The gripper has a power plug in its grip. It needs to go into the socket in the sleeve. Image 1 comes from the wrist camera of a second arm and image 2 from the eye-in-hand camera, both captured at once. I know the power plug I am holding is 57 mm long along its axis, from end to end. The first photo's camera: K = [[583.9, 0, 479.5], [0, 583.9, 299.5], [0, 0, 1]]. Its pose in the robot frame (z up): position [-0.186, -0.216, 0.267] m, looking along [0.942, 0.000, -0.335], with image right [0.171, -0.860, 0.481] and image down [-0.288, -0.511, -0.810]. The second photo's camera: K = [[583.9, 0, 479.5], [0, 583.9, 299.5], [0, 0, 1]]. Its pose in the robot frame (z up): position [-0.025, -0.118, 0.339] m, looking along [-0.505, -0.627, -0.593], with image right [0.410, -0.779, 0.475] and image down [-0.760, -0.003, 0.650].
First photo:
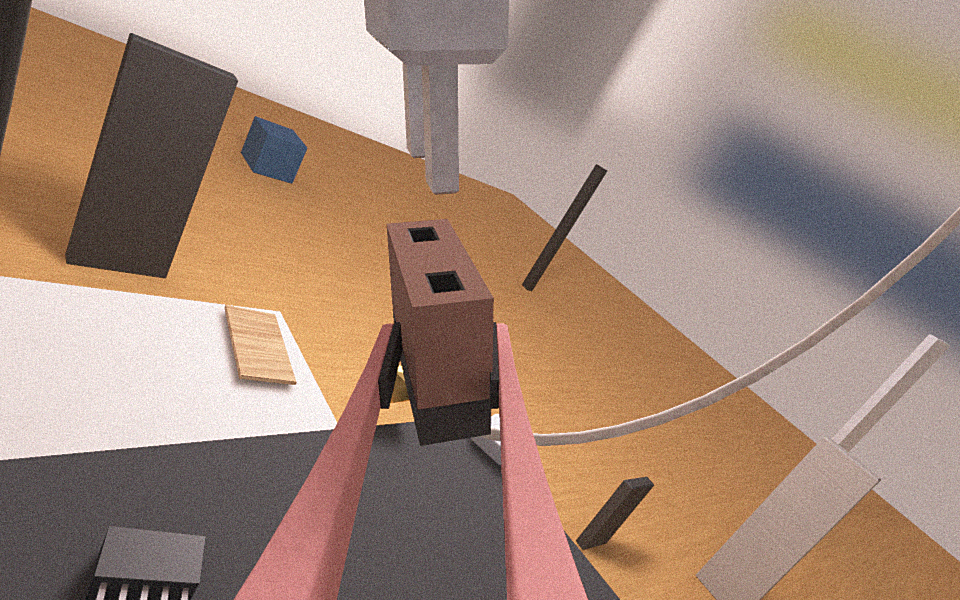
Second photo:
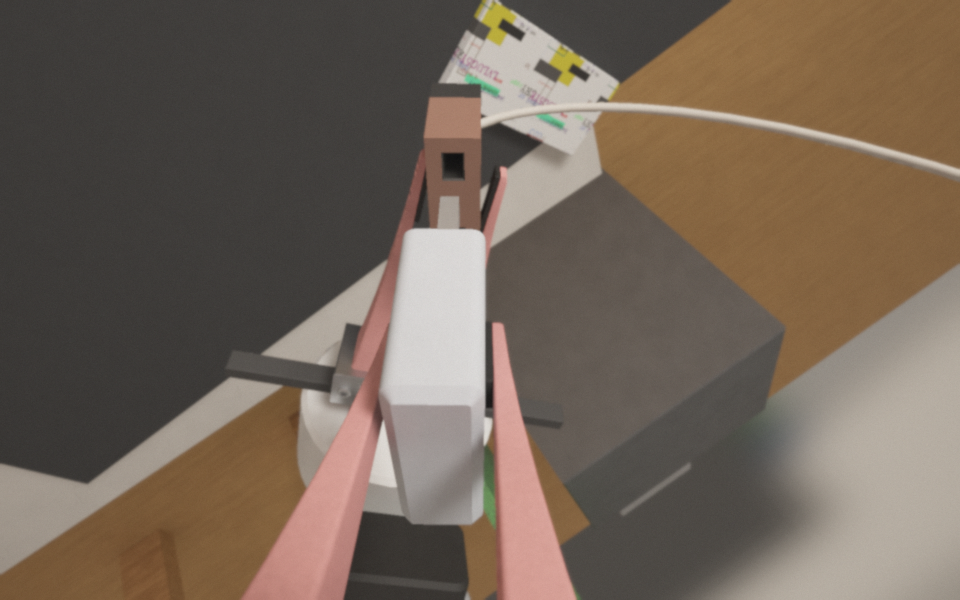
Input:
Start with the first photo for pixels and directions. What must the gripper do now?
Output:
It's lined up and straight, so guide it straight in.
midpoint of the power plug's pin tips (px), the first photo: (429, 170)
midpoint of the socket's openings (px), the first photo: (432, 255)
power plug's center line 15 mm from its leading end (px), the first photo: (426, 76)
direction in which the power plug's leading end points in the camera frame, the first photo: [-0.01, 0.88, 0.47]
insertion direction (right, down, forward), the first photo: [-0.01, 0.88, 0.47]
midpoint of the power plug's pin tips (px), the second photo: (451, 245)
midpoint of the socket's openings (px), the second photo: (454, 204)
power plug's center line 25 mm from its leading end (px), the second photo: (446, 325)
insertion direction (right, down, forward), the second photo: [0.01, -0.71, 0.70]
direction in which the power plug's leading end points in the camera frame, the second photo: [0.01, -0.71, 0.70]
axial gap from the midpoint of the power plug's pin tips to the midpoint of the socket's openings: 16.0 mm
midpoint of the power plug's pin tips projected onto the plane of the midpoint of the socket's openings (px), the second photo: (454, 204)
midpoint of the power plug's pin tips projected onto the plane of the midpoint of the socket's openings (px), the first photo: (432, 255)
